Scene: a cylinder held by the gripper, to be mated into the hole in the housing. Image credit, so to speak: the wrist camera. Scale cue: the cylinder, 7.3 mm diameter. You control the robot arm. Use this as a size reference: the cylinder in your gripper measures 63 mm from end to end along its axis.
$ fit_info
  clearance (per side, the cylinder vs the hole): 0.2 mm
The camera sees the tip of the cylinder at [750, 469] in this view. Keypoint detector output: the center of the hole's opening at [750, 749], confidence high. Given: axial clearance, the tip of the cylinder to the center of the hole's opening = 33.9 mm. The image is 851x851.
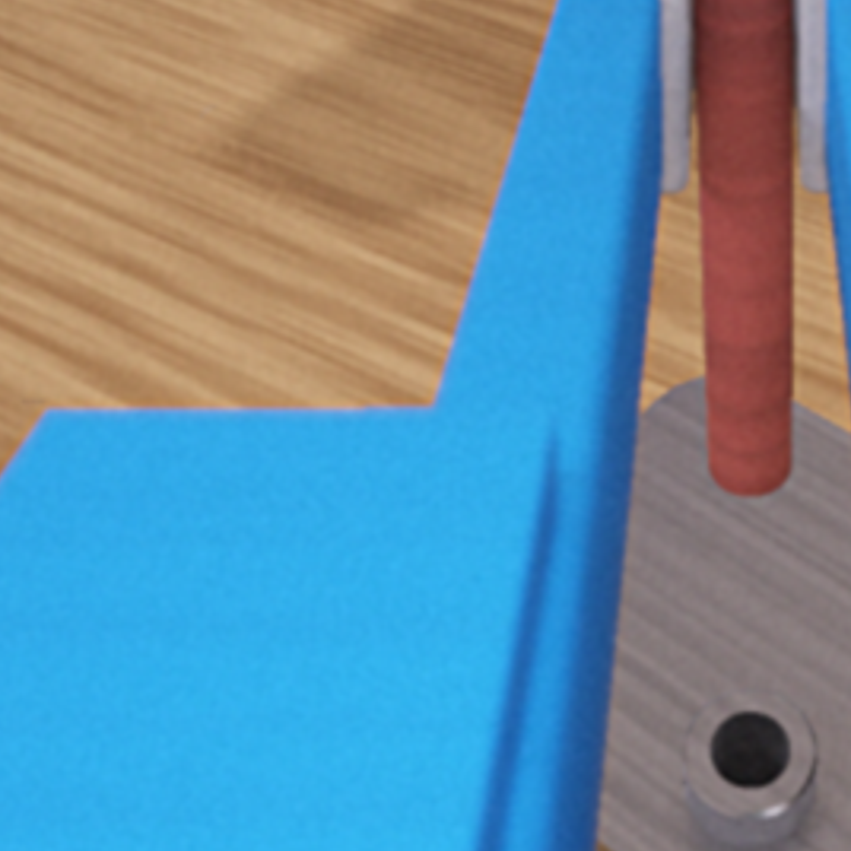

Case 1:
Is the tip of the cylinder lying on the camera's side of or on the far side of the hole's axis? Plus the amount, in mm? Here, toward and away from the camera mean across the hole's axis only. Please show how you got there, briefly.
Bottom at [750, 469], hole at [750, 749]
Gap along the axis ≈ 33.9 mm
Pushed straight in, it lands at [752, 707]
Its miss has a component of 42.2 px away from the camera
Scale that way ≈ 10.0 px/mm
Offset = 42.2 / 10.0 = 4.2 mm
So: Far side, 4.2 mm
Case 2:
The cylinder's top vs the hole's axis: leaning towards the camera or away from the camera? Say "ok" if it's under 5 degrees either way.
ok
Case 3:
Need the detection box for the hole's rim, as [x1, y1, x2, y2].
[709, 711, 791, 789]
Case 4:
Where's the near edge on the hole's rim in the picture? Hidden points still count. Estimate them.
[750, 789]
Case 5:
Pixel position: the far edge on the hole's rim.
[750, 711]
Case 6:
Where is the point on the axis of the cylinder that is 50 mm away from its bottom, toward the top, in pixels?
[743, 4]
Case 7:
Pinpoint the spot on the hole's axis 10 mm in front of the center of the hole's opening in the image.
[749, 684]
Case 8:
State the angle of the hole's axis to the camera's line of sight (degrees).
32 degrees
